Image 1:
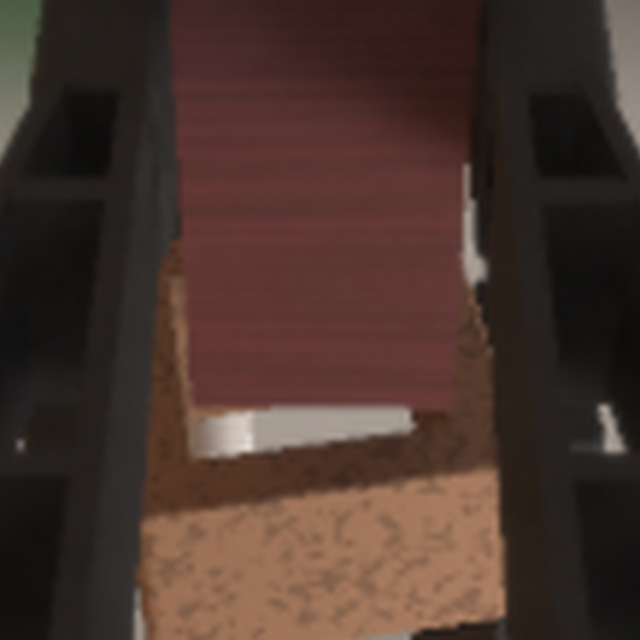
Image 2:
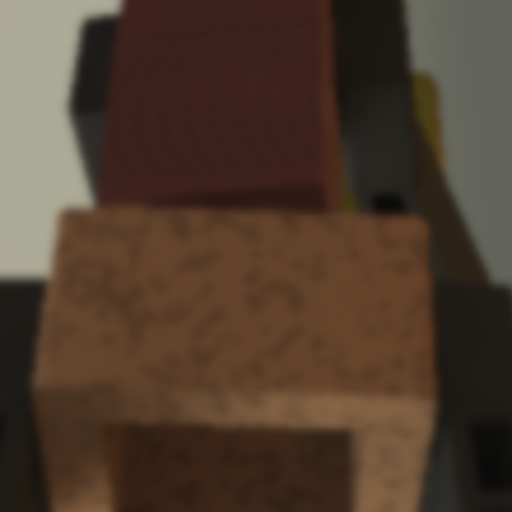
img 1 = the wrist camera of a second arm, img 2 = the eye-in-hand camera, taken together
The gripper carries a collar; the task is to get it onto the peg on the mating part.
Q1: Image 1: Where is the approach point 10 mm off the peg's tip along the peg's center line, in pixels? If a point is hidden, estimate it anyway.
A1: [321, 378]
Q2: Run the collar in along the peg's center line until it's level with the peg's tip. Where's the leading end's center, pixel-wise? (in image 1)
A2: [302, 299]
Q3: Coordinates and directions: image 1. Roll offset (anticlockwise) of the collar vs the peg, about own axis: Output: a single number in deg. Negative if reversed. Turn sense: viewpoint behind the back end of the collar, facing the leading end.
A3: -9
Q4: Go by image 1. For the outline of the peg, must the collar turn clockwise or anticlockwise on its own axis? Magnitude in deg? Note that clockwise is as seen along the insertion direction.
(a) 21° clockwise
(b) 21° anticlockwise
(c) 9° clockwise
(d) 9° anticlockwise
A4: d
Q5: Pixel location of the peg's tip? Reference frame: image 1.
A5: [322, 304]
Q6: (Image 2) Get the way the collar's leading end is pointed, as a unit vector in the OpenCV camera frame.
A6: [0.02, -0.76, 0.65]
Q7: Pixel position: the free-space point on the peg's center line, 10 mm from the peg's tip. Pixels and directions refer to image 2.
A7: [223, 348]
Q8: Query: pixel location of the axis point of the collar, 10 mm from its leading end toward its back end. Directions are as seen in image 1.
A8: [306, 429]
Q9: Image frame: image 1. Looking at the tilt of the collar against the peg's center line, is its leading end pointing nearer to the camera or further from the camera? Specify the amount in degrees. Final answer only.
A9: 7° further
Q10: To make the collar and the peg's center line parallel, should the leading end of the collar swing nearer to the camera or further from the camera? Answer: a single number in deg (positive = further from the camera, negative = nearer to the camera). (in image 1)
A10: -7
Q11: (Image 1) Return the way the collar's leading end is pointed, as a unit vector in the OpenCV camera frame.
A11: [-0.03, -0.87, -0.49]
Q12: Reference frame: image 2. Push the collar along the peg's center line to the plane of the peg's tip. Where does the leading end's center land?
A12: [242, 263]
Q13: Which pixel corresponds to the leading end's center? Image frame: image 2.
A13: [241, 314]
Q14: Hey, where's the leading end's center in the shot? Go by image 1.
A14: [302, 348]
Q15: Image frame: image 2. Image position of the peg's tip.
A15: [226, 269]
